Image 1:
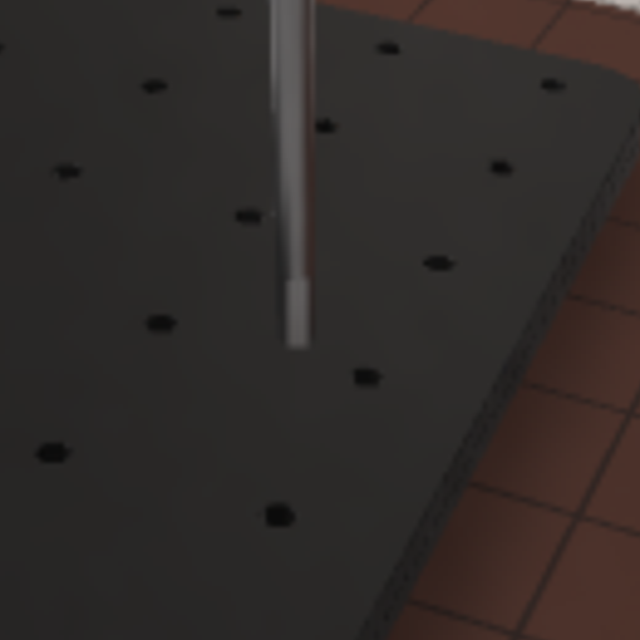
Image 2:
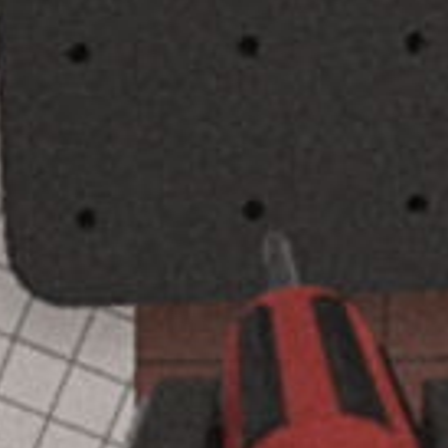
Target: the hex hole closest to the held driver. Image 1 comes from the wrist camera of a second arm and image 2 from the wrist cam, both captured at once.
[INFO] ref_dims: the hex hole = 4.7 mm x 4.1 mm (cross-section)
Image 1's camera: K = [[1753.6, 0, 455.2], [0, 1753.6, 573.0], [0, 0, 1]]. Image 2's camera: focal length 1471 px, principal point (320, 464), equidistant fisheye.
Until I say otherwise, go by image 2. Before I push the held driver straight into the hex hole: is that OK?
Not yet. Tilt the held driver's tail end 4 degrees right, pivoting on its tip. Move the held driver 1.2 mm left and 1.4 mm toward the top of the picture. Then guide it straight in.
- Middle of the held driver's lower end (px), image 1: (296, 338)
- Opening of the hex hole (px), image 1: (278, 514)
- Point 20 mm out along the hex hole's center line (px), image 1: (280, 385)
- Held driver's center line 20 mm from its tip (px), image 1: (294, 192)
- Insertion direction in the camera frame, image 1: [-0.08, 0.74, 0.67]
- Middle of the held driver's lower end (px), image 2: (274, 240)
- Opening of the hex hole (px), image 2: (253, 210)
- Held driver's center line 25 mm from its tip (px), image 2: (280, 267)
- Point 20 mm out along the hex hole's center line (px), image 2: (264, 227)
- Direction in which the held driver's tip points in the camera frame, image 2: [-0.06, -0.31, 0.95]
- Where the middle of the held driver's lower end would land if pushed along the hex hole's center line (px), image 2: (260, 217)
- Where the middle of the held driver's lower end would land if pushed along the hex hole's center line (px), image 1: (292, 512)
